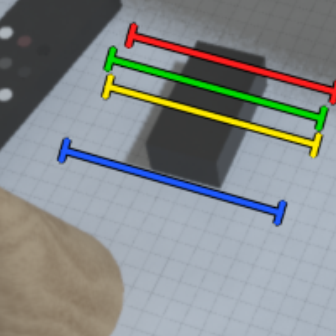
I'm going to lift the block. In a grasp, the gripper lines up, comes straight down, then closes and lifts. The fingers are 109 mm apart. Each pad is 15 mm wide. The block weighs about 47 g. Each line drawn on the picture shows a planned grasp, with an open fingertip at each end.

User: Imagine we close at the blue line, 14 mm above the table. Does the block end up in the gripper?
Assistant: No.
